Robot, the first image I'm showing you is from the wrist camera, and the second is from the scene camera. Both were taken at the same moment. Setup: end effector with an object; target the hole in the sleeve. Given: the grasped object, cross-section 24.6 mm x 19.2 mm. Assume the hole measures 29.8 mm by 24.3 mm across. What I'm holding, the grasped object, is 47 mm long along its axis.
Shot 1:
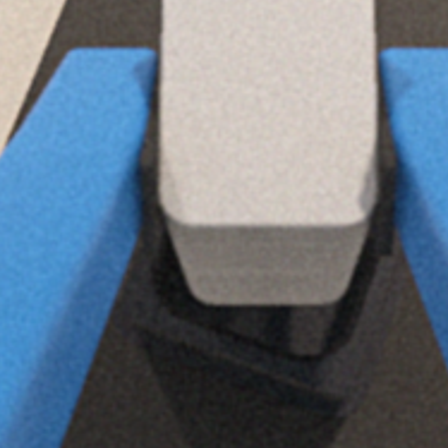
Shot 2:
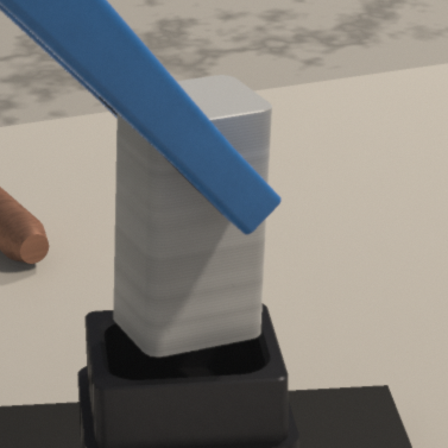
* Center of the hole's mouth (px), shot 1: [280, 218]
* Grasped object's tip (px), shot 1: [268, 203]
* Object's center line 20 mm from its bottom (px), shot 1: [268, 163]
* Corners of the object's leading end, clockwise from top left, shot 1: [191, 106], [345, 106], [348, 304], [188, 304]
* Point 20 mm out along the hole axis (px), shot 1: [278, 190]
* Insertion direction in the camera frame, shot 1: [0.02, 0.24, 0.97]
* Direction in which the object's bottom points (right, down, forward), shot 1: [0.00, 0.29, 0.96]
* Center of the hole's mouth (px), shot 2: [182, 343]
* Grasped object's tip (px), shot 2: [186, 325]
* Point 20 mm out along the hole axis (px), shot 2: [180, 250]
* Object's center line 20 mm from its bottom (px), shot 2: [189, 232]
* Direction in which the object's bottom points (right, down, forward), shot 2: [0.02, 0.93, 0.38]
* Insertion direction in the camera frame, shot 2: [0.07, 0.92, 0.38]
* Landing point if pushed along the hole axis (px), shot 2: [186, 338]
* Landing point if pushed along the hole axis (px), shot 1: [268, 206]

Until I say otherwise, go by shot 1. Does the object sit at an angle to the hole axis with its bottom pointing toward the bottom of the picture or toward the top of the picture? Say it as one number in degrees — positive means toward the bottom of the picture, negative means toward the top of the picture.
3

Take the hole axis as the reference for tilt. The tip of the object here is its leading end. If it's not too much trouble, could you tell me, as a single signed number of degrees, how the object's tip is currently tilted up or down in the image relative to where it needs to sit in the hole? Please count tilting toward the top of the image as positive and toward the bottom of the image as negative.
-3°

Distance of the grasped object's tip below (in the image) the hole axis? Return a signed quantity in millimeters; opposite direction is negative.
-1.5

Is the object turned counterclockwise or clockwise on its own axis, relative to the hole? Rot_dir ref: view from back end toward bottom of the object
Counterclockwise

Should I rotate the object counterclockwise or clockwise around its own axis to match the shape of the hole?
Clockwise

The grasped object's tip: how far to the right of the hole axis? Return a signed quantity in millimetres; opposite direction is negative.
-1.5
